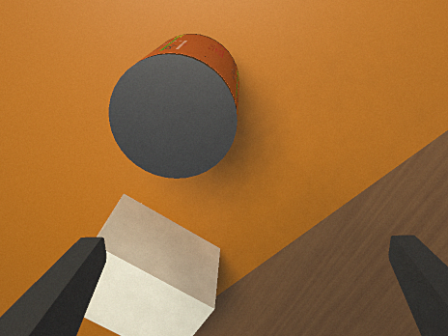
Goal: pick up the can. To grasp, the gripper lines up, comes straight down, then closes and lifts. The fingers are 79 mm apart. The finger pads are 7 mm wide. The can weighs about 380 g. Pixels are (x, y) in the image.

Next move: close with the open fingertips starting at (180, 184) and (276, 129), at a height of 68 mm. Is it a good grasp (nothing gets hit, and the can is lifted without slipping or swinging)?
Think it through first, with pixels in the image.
Way in: clear.
Between the pads: nothing. They close 8 mm to the side of it.
Answer: No.
